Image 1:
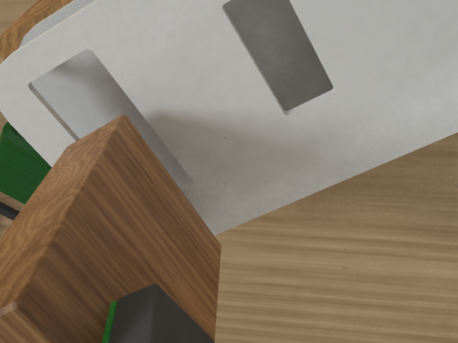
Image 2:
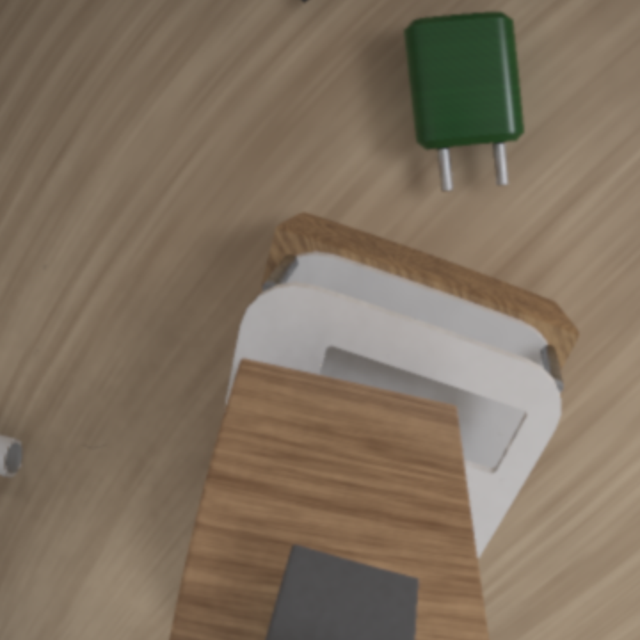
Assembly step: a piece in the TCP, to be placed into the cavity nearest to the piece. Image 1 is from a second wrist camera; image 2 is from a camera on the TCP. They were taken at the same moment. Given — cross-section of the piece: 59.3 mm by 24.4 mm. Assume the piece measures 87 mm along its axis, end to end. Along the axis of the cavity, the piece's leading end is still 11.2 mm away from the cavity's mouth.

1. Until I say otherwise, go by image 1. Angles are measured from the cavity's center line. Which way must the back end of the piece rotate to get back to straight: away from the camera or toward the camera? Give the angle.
Away from the camera, 8°

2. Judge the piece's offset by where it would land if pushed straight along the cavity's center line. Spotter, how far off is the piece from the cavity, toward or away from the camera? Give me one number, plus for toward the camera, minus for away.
-13.6 mm

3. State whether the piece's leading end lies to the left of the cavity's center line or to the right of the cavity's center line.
right

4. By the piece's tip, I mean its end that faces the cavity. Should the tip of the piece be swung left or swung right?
It should be swung left.

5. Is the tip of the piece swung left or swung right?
It's swung right.

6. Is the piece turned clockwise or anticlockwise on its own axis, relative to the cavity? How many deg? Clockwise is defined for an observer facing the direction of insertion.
anticlockwise, 1°

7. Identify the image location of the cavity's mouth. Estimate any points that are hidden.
(116, 137)

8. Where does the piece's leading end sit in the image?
(147, 198)

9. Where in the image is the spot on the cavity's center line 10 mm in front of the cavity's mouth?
(110, 154)

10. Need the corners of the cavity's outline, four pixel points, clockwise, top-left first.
(25, 84), (89, 46), (195, 184), (138, 210)

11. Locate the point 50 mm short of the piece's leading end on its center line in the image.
(114, 298)

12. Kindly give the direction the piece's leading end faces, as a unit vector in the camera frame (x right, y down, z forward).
[0.03, -0.46, 0.89]

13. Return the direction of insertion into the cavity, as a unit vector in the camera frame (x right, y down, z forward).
[0.00, -0.59, 0.81]

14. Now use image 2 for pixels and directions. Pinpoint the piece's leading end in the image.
(341, 414)

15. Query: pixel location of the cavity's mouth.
(415, 413)

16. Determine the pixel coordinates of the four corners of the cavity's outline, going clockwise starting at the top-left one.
(327, 344), (529, 412), (494, 474), (306, 415)

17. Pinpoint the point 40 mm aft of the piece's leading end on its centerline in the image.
(333, 528)

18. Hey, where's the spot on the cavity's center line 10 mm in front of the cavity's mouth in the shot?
(412, 434)

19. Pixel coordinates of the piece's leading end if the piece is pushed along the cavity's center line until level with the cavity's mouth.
(348, 392)

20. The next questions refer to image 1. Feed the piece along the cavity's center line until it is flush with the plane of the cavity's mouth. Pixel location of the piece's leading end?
(151, 179)

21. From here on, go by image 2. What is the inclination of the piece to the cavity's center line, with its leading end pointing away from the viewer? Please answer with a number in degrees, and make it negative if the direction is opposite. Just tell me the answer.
-4
